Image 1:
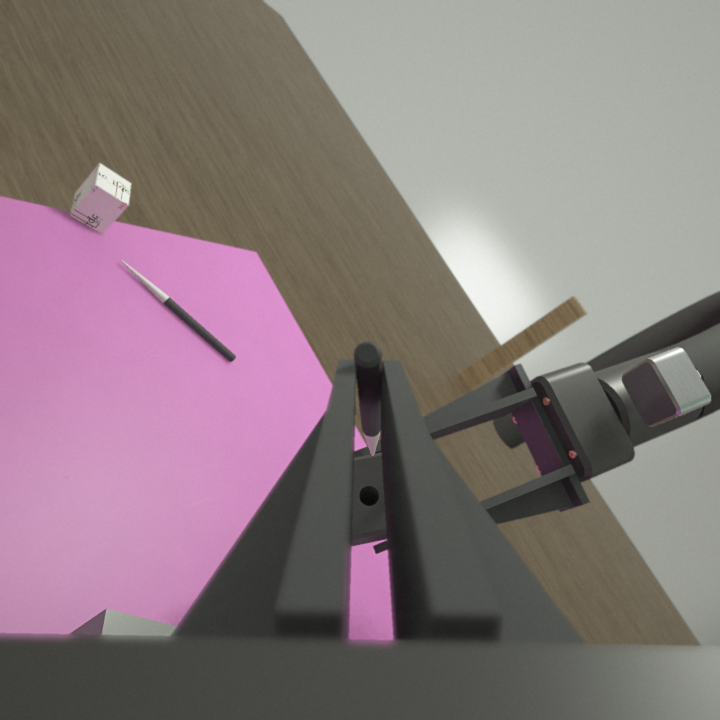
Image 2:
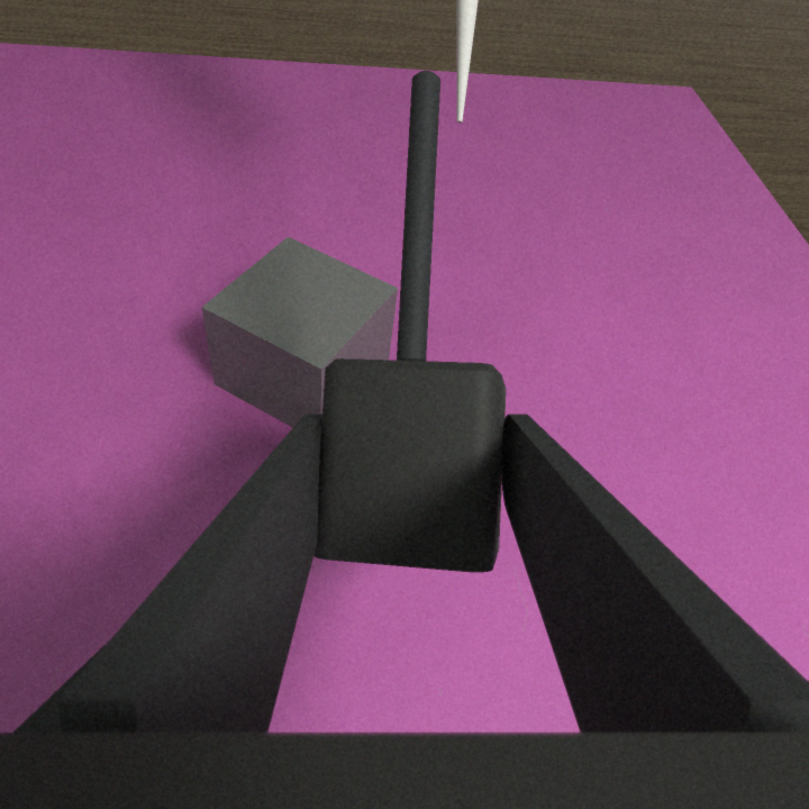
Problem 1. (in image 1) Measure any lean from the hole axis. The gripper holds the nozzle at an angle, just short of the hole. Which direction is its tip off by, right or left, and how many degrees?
Right, 2 degrees
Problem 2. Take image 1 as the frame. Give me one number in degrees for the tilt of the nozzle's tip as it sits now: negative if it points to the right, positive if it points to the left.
-2°
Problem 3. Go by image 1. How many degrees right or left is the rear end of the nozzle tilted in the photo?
2° left.
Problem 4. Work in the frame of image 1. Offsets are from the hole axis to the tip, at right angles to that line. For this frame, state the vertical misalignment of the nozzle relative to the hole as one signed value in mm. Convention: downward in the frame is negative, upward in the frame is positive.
+7 mm
